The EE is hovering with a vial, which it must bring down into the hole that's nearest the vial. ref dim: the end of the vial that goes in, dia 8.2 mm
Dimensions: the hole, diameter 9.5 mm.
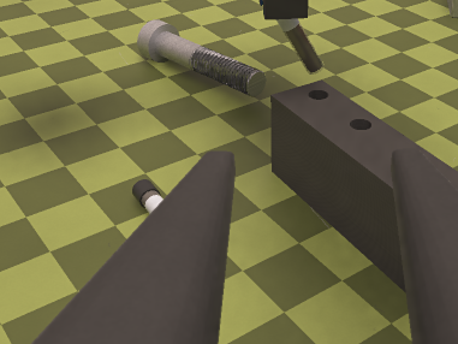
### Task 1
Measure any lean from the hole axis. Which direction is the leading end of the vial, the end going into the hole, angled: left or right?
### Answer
right
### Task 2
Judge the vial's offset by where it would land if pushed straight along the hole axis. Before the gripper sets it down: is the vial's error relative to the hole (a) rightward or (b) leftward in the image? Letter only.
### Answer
b
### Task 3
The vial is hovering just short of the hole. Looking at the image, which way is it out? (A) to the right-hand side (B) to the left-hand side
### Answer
B
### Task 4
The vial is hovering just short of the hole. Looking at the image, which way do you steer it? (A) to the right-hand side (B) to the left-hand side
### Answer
A
